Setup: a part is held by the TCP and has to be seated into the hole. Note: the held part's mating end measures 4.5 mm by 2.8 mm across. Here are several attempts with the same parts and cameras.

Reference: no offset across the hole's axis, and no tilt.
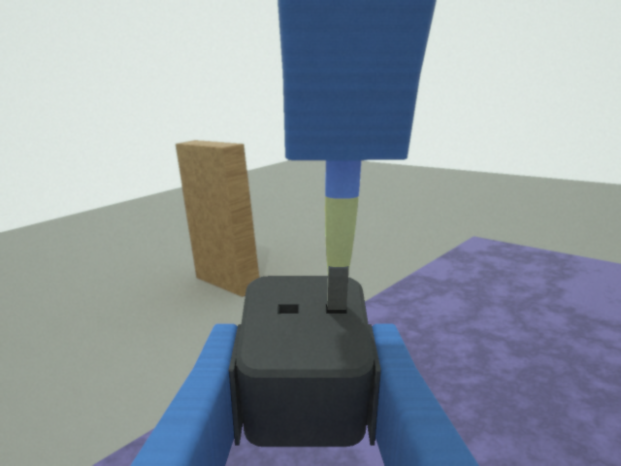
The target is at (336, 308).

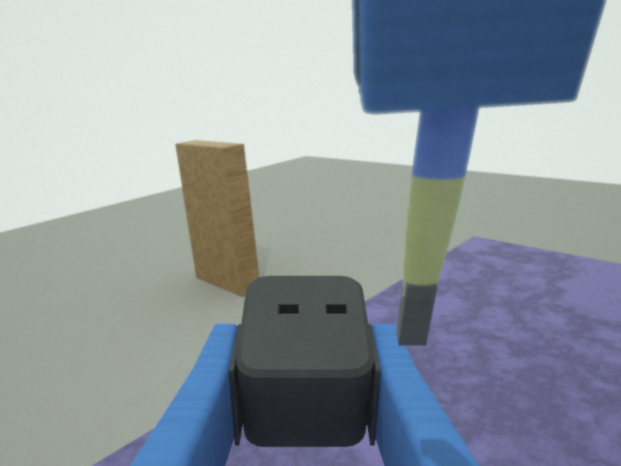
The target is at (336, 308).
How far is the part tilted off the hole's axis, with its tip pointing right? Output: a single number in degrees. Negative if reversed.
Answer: 0.0
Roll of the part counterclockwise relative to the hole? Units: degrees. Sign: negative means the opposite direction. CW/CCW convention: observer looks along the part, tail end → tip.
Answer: -1.7
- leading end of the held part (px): (410, 339)

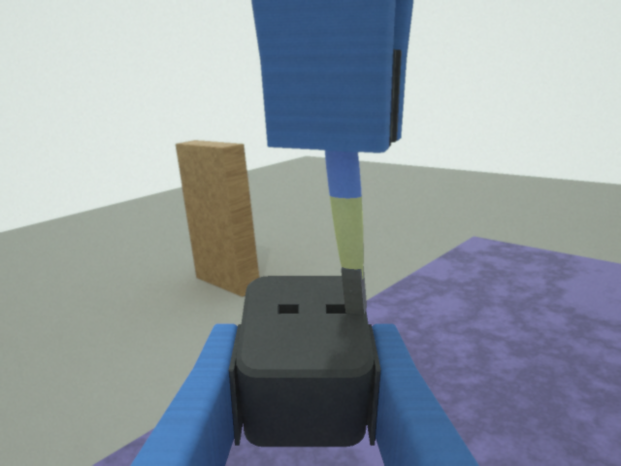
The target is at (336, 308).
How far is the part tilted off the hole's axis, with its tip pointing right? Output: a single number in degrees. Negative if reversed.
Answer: 7.8
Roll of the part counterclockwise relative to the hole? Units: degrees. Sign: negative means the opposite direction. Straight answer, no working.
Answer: -20.5
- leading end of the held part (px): (356, 310)

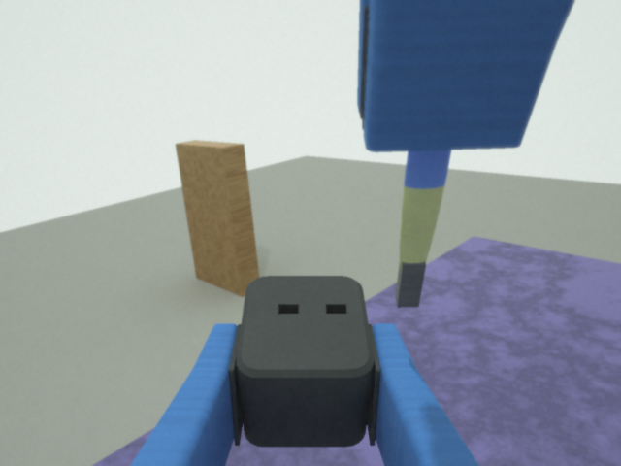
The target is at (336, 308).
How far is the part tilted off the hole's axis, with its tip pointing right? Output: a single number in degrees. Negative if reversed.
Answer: 0.8
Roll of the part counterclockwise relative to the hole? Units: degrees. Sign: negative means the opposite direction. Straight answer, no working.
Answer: 0.0
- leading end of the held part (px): (406, 302)

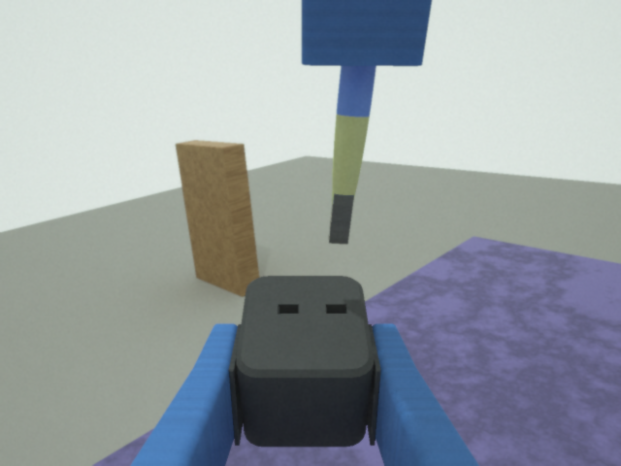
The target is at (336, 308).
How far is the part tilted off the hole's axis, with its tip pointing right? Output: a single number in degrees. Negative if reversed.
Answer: -3.5
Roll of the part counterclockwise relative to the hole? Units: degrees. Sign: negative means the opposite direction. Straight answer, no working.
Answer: -0.7
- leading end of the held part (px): (338, 241)

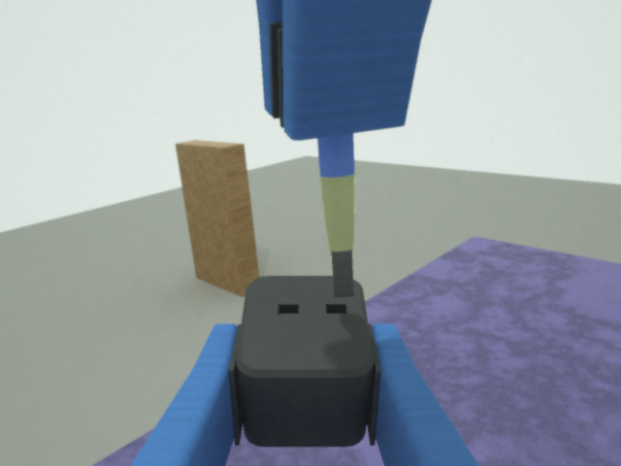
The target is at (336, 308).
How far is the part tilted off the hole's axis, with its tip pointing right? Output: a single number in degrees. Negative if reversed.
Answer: 5.1
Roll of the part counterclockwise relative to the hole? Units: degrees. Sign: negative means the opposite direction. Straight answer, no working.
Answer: -0.5
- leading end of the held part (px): (343, 293)

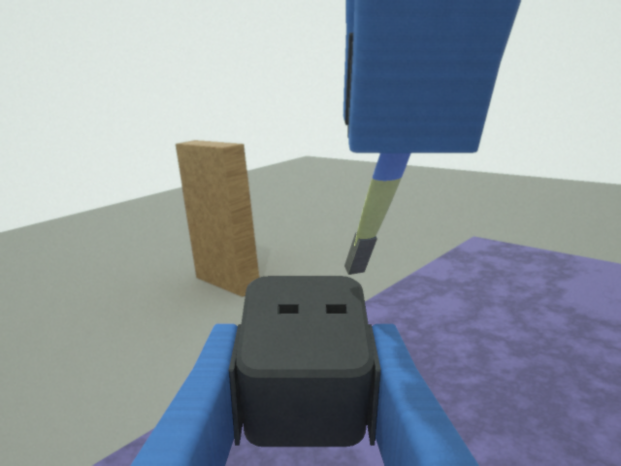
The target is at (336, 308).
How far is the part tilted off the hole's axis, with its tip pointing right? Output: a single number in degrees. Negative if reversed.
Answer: -10.2
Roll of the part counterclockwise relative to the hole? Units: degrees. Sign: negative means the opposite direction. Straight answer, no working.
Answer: 18.9
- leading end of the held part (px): (354, 269)
